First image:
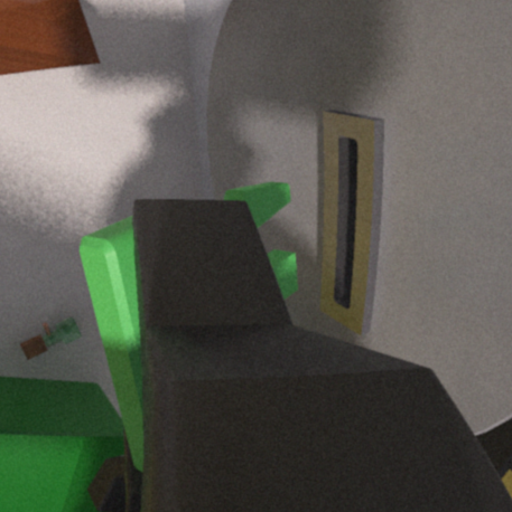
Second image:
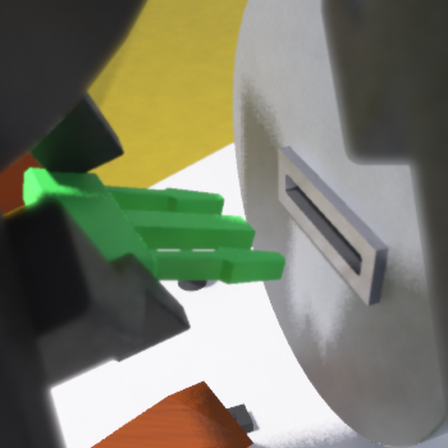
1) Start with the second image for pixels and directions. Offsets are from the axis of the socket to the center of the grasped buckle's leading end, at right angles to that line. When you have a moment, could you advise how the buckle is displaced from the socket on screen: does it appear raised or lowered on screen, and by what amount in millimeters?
Raised, 1.2 mm

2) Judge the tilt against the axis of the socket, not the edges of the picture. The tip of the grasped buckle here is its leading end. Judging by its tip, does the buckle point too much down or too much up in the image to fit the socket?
down

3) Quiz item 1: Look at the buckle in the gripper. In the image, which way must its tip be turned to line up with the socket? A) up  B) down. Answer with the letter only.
A

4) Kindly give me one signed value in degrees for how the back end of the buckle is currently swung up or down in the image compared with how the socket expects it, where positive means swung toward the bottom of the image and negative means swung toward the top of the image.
-13.5°

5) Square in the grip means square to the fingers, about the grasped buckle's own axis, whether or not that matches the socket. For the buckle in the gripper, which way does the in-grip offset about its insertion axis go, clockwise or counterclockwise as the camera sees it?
counterclockwise

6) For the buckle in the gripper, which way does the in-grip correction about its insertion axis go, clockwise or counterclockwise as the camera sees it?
clockwise

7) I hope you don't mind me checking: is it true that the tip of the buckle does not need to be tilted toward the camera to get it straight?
No

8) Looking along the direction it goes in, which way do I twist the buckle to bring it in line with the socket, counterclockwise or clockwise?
Twist it 5.9° clockwise.

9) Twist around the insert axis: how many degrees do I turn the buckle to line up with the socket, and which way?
5.9°, clockwise

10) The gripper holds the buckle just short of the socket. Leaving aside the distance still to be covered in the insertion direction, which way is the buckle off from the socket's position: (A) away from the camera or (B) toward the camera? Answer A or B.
B

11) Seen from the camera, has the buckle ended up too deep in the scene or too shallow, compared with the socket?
Too shallow

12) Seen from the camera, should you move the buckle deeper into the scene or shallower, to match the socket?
Deeper
